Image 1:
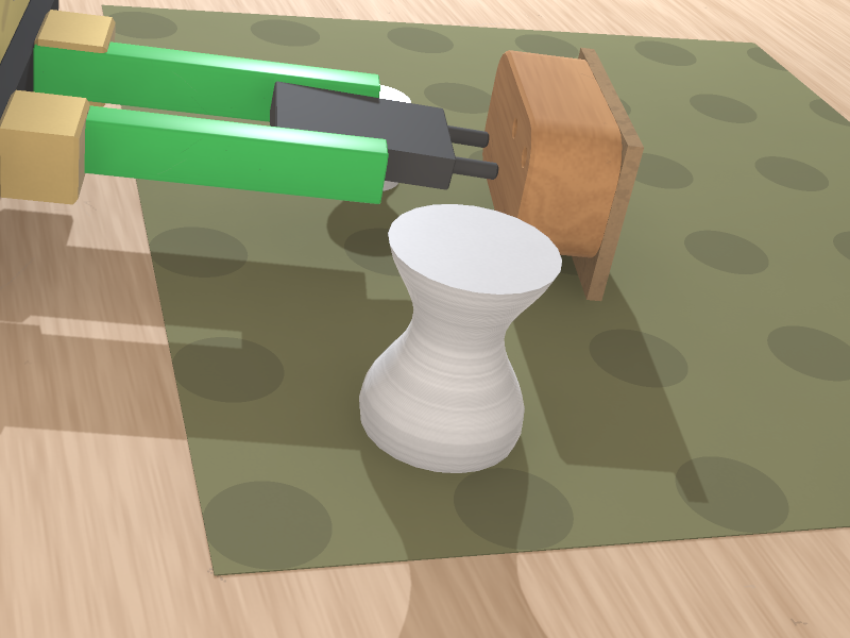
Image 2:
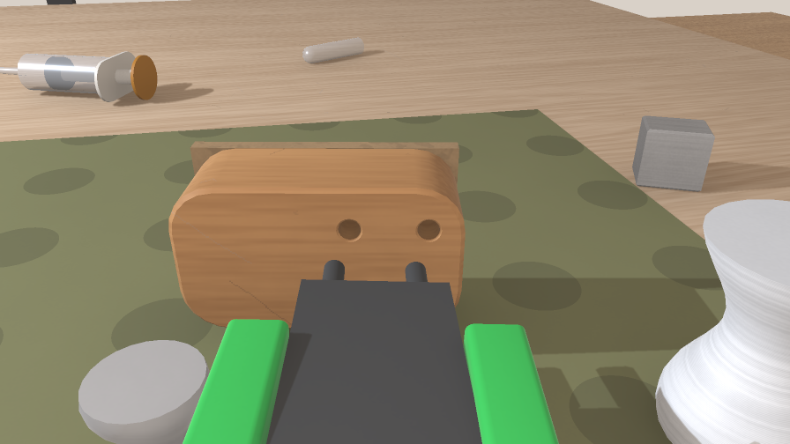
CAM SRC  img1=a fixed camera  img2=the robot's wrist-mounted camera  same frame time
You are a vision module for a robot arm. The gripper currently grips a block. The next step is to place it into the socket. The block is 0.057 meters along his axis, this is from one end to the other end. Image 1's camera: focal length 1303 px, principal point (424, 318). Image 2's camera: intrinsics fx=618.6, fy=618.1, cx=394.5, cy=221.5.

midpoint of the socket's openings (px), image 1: (519, 142)
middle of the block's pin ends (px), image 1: (492, 155)
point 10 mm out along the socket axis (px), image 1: (481, 137)
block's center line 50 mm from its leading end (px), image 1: (300, 125)
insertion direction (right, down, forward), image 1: [0.98, 0.09, 0.16]
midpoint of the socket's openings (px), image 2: (389, 230)
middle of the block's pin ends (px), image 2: (375, 268)
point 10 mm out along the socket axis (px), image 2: (388, 255)
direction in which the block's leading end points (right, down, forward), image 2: [-0.03, -0.42, 0.91]
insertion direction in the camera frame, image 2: [0.00, -0.47, 0.88]
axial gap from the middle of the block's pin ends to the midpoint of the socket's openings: 6 mm
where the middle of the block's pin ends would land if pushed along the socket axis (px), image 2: (375, 254)
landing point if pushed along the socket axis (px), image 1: (513, 158)

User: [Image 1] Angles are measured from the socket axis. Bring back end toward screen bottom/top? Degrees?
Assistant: Toward screen bottom, 2°

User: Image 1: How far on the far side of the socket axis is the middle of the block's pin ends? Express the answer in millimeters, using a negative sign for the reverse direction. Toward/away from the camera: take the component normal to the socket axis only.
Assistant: 5

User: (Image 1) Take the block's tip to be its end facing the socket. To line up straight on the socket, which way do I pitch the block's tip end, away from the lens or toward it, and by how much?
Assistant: Toward the lens, 3°

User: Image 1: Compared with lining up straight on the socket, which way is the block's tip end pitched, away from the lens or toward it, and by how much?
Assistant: Away from the lens, 3°

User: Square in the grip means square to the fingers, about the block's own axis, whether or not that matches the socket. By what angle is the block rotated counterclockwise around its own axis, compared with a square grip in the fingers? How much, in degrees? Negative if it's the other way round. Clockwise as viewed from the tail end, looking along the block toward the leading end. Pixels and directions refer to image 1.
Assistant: -1

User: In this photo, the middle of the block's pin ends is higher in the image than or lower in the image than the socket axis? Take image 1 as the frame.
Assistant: lower

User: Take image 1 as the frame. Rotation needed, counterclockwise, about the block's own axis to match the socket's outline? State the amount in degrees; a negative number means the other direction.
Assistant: 2

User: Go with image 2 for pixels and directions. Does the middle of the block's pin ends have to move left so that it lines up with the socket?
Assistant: no

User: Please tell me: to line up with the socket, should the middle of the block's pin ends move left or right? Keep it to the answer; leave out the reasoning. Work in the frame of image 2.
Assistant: right
